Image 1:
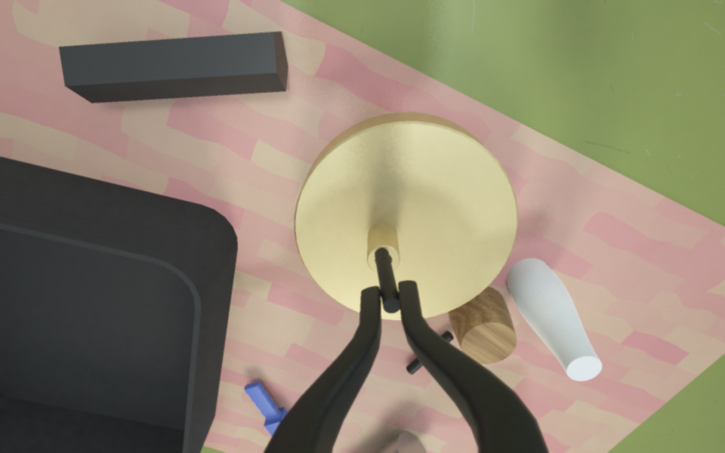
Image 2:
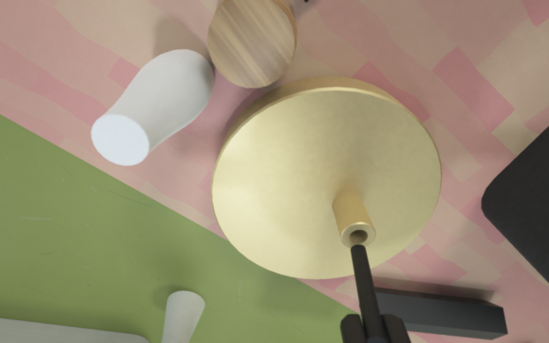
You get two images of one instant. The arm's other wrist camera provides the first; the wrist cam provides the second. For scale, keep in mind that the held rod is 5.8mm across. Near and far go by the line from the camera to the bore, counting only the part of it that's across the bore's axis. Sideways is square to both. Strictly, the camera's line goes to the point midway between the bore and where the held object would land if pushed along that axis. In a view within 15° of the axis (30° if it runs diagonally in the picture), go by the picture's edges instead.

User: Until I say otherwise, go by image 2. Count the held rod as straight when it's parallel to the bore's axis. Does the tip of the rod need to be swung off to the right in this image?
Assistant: No.

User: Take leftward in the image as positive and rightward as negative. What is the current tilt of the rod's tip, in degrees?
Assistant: -5°

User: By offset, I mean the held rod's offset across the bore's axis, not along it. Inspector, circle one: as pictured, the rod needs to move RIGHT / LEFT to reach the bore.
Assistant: Right

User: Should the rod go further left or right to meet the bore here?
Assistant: right

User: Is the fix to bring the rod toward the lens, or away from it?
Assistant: Toward the lens, 4.0 mm.
